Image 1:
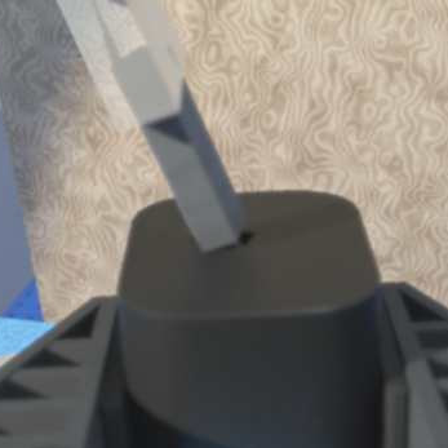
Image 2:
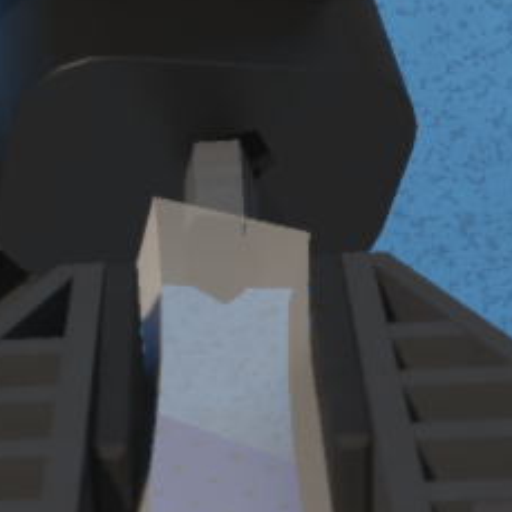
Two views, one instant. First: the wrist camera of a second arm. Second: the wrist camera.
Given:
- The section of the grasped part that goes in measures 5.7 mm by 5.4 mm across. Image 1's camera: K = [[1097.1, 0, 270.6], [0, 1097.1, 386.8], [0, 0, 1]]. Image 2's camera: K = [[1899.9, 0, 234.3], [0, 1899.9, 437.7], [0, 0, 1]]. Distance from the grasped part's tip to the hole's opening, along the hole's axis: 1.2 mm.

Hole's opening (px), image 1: (222, 238)
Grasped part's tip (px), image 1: (220, 233)
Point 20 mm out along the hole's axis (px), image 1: (210, 31)
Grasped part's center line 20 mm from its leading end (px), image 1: (133, 52)
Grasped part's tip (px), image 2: (218, 168)
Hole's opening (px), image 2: (235, 161)
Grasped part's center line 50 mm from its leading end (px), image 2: (232, 490)
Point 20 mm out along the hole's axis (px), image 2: (282, 341)
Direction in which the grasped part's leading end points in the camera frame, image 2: [-0.02, -0.49, 0.87]
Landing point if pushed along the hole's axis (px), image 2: (216, 159)
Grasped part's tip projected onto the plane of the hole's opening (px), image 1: (221, 244)

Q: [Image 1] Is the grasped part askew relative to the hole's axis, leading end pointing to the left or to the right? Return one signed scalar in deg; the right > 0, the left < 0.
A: +19

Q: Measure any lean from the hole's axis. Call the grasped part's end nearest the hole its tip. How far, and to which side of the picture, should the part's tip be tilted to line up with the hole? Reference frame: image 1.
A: 19° to the left

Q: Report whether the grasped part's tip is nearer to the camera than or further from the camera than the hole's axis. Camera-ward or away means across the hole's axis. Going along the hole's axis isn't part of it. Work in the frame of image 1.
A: Nearer

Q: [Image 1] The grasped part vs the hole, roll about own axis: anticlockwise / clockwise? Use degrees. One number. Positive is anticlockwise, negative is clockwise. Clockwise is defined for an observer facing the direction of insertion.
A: -4

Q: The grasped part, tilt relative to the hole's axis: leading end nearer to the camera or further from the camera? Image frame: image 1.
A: Further

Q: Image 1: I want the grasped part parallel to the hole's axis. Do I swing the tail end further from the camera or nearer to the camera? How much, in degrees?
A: Further, 13°

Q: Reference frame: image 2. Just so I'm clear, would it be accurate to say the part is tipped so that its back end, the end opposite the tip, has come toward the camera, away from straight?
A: Yes
